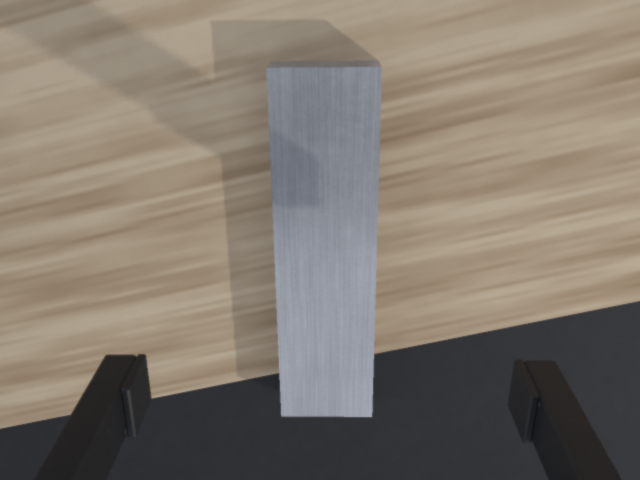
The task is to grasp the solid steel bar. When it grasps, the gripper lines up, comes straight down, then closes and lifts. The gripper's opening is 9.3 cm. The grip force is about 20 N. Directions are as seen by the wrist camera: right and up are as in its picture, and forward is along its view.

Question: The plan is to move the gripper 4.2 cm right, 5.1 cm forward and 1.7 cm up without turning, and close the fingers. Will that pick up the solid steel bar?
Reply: No.

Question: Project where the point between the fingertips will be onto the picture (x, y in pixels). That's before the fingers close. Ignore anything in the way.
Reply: (452, 295)

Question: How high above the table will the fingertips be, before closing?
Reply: 0.4 cm

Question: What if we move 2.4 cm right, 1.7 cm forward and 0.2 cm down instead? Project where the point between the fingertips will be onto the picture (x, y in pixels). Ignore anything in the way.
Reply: (412, 372)

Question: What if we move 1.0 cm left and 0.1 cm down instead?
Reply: (288, 384)

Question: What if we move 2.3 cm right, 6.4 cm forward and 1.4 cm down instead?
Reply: (391, 379)

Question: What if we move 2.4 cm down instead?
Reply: (329, 472)
